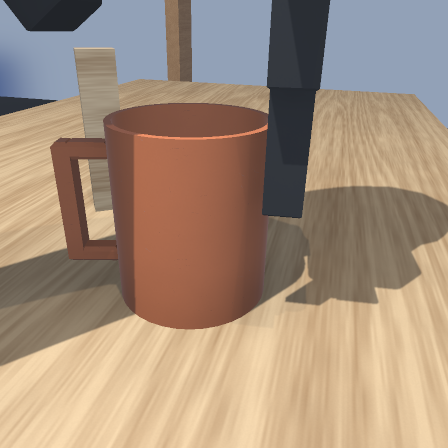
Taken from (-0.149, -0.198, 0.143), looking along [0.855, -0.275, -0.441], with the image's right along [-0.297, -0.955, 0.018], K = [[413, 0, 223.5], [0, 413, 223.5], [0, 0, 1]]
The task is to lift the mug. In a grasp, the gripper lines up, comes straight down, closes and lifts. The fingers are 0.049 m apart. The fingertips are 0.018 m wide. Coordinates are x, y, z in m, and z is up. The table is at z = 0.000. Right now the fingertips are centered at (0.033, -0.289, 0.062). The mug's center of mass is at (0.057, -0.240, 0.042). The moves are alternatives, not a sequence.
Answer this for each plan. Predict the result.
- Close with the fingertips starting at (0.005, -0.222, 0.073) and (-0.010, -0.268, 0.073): The fingers miss it, and close on air.
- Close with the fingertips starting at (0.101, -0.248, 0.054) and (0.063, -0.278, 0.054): A finger hits the mug on the way in.
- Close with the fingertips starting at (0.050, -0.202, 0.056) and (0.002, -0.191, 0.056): A finger hits the mug on the way in.
